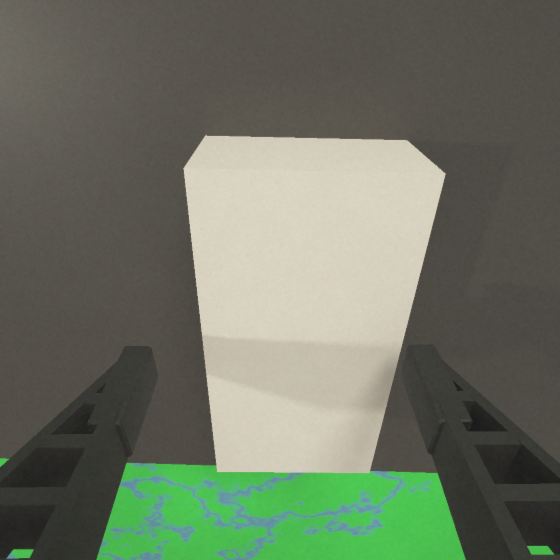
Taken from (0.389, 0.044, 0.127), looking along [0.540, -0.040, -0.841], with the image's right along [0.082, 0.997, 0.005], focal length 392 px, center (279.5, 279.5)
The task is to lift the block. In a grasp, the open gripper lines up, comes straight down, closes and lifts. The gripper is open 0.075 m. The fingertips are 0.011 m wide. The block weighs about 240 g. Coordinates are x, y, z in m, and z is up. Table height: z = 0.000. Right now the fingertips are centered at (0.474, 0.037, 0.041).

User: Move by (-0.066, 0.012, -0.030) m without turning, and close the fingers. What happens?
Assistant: The fingers miss it, and close on air.

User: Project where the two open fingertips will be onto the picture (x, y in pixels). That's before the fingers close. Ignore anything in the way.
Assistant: (167, 106) and (439, 105)

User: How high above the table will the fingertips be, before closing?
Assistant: 0.010 m

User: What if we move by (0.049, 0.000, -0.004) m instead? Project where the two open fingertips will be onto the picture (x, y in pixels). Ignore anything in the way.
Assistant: (191, 448) and (389, 447)
